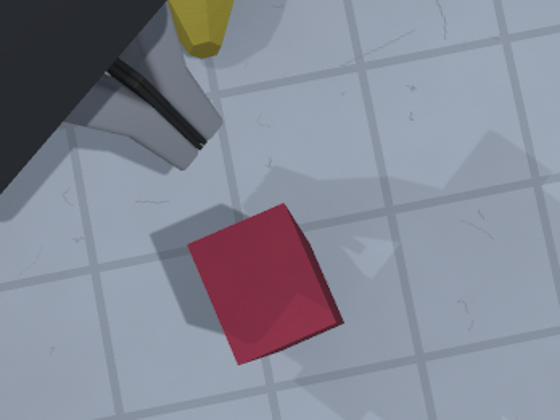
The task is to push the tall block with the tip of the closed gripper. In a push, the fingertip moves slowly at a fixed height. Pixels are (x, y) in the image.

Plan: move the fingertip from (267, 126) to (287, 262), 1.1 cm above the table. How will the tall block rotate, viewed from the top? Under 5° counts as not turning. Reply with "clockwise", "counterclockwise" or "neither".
neither
